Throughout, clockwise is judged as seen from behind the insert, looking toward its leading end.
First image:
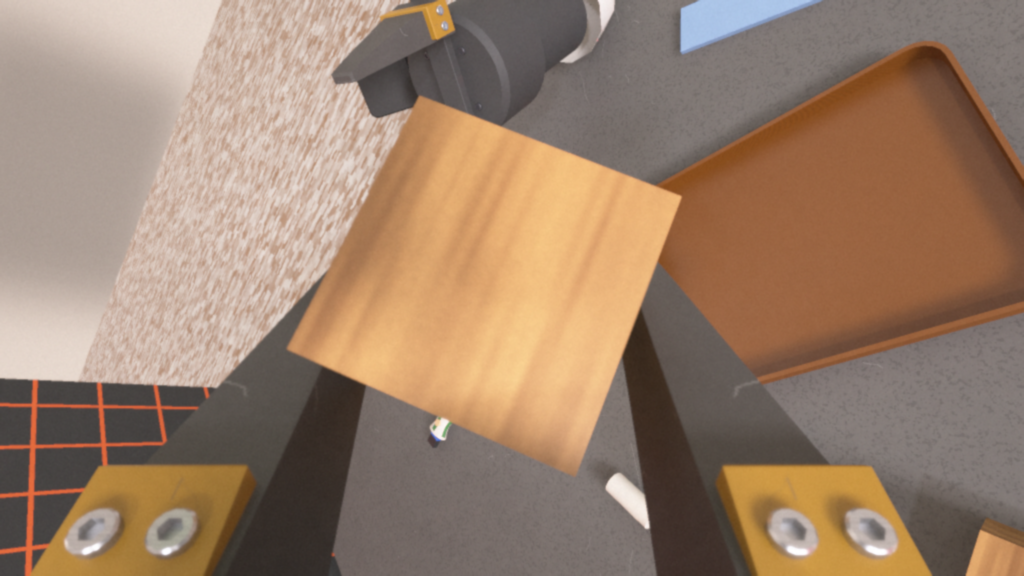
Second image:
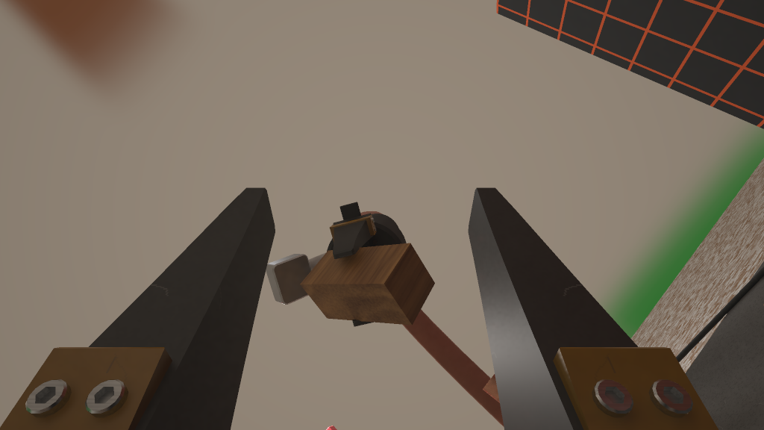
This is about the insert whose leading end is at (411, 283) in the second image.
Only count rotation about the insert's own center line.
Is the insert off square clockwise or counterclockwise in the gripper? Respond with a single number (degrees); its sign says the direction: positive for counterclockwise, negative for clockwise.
-23
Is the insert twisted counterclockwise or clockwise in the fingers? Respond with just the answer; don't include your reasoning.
Clockwise
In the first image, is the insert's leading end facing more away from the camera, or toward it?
Away
